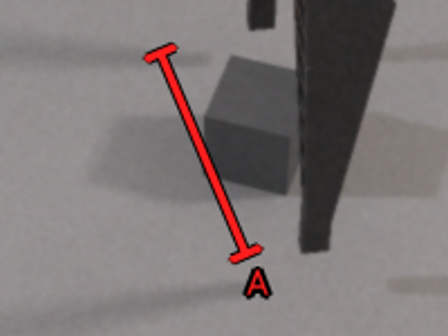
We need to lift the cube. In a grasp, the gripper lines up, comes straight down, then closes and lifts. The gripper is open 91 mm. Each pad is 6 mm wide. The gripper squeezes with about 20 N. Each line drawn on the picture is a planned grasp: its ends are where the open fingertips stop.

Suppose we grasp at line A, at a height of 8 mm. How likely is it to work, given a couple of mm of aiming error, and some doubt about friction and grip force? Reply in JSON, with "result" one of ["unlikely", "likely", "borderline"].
{"result": "unlikely"}
